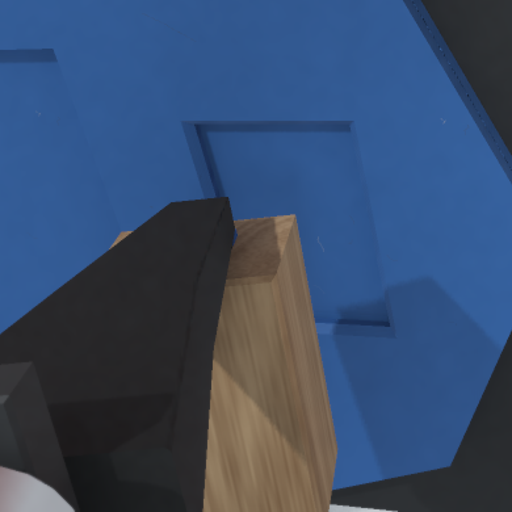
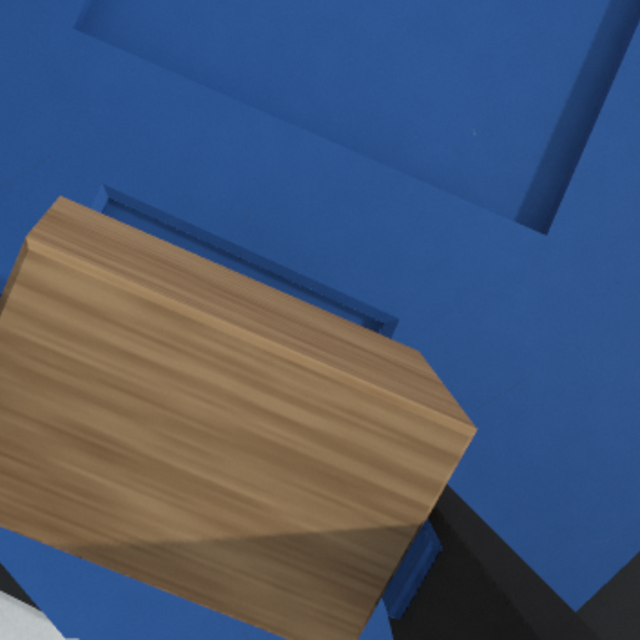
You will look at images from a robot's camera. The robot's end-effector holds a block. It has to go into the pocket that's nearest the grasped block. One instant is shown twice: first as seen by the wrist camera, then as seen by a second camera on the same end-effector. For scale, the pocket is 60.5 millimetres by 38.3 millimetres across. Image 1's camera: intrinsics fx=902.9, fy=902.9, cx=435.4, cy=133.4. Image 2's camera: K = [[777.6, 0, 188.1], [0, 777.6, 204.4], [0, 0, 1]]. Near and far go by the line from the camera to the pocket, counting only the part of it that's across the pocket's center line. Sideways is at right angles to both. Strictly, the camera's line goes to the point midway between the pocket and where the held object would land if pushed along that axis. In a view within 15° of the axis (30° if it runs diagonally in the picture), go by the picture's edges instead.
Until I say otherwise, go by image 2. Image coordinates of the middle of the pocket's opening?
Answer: (204, 347)

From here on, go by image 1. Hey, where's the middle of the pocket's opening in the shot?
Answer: (294, 235)

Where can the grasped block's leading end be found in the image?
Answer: (235, 343)

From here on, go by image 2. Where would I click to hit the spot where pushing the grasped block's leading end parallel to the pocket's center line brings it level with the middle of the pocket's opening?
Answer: (203, 349)

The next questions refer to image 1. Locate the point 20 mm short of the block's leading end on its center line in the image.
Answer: (214, 403)

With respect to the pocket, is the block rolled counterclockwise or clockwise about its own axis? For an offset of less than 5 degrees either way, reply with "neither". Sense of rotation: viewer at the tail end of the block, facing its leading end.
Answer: neither

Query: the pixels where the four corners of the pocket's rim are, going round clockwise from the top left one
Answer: (190, 128), (347, 128), (388, 332), (250, 324)

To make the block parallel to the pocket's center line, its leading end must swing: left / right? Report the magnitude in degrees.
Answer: right, 5.6 degrees

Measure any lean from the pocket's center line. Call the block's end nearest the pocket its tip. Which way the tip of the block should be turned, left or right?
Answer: It should be turned to the right.

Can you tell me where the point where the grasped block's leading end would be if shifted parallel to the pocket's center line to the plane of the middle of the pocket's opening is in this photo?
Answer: (295, 235)

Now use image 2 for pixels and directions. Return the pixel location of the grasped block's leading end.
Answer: (193, 375)

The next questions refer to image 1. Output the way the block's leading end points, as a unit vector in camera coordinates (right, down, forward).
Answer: [0.00, -0.35, 0.94]

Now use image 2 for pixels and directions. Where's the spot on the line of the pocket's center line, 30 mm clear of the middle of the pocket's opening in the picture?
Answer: (196, 367)

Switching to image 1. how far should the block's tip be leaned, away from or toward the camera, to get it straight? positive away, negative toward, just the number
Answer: -15.7°

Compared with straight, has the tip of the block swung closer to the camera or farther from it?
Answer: farther

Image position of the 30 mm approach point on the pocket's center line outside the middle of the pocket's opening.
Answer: (247, 320)

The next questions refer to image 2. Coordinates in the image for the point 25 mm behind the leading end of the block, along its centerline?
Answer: (195, 463)

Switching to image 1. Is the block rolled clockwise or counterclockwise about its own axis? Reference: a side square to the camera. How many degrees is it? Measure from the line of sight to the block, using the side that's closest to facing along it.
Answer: counterclockwise, 27.1 degrees
